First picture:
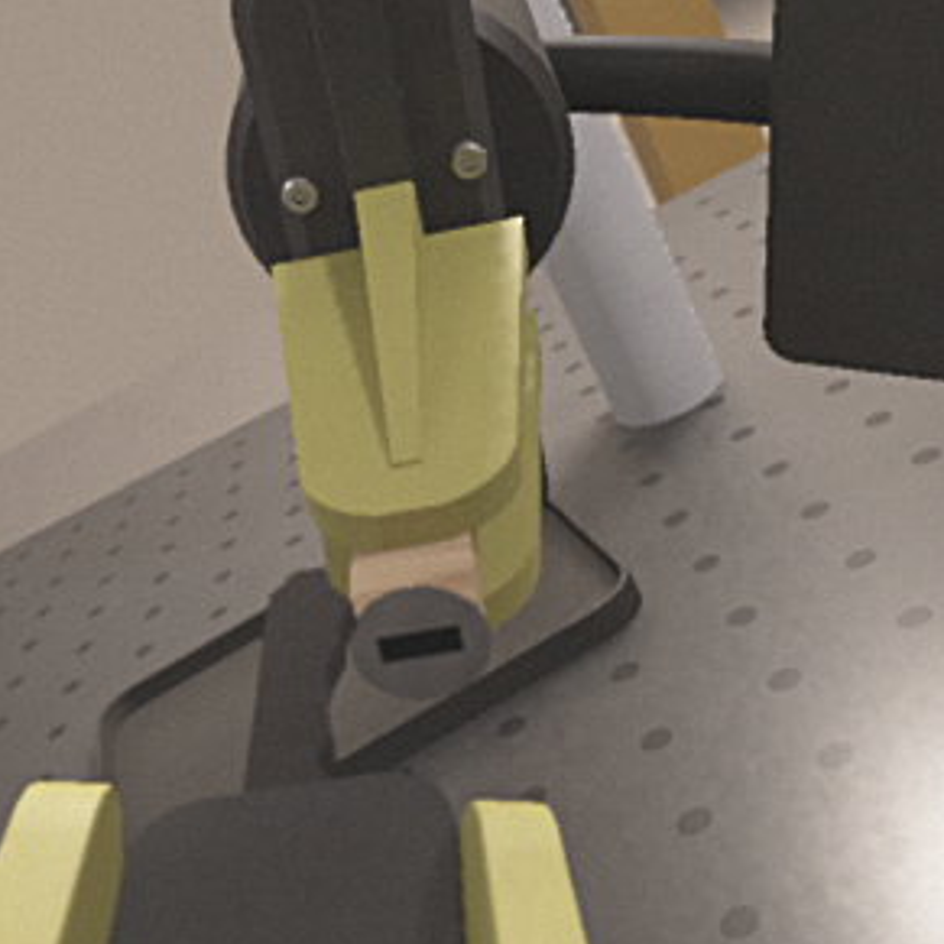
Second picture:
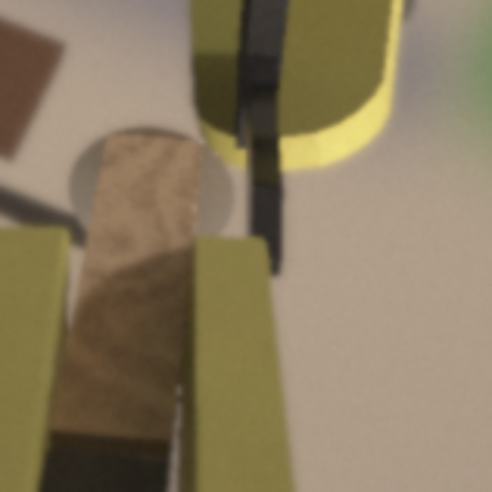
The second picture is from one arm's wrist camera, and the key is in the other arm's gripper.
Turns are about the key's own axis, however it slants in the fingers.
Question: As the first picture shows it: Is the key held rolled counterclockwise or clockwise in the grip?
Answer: counterclockwise
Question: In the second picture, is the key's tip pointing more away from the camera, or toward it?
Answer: toward
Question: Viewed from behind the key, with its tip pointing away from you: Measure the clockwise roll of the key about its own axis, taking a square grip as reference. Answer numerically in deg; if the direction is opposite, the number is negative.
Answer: -16
